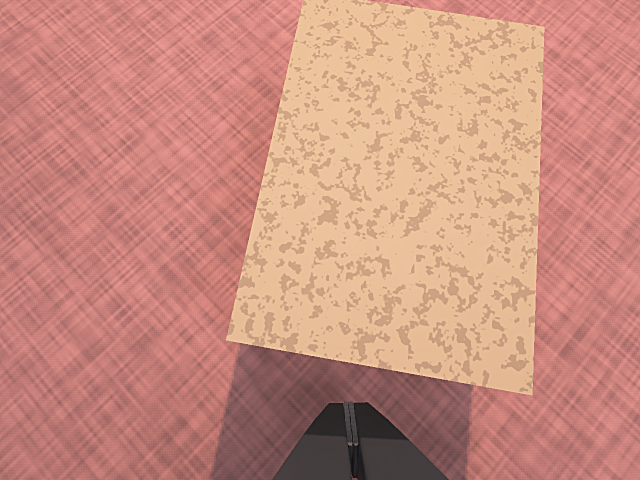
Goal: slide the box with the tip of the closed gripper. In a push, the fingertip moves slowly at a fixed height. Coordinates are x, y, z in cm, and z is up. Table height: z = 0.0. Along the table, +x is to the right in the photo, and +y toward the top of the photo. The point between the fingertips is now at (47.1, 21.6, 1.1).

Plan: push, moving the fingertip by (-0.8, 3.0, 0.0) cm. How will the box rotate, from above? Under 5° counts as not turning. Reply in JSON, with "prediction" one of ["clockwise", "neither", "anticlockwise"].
{"prediction": "clockwise"}

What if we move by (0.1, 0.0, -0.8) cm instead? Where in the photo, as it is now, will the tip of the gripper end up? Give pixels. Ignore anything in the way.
(349, 413)

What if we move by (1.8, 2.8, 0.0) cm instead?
(398, 327)

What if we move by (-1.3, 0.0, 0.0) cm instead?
(307, 417)

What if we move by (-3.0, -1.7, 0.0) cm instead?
(249, 479)

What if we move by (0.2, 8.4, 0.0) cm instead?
(349, 172)
